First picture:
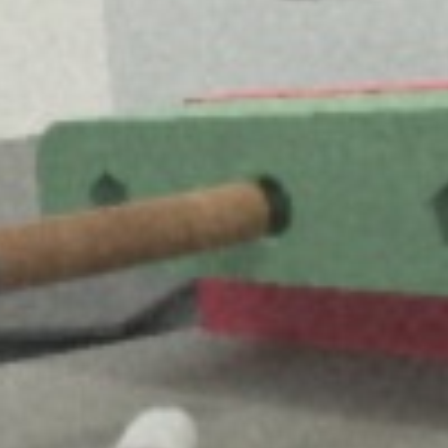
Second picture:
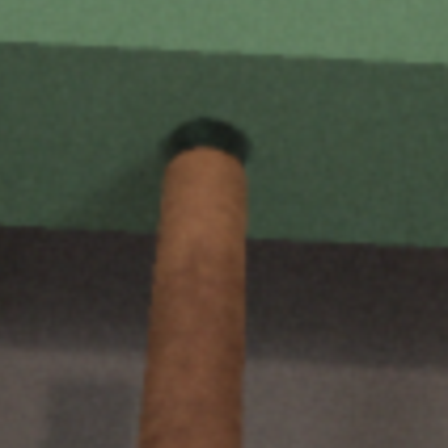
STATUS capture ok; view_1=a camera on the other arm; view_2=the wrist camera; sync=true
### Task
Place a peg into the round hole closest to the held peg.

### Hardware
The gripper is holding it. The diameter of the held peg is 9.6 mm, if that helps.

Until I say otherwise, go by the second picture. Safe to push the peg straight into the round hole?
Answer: Yes. It's lined up and straight, so slide it straight in.
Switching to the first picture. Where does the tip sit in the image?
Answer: [248, 212]
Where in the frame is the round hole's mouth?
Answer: [266, 209]
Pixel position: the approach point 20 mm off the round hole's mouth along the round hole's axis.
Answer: [174, 228]
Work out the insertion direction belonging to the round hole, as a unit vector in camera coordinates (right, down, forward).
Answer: [0.80, -0.04, 0.60]
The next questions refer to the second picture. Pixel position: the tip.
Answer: [205, 181]
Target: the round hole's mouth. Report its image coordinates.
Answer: [206, 157]
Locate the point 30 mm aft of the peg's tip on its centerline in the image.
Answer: [192, 405]
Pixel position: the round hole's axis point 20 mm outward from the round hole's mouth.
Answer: [199, 289]
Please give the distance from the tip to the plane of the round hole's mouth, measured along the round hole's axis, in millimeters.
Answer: 4.2 mm
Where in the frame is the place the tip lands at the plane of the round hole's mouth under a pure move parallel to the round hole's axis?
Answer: [206, 156]
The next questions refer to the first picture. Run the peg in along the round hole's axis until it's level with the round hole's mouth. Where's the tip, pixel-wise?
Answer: [266, 208]
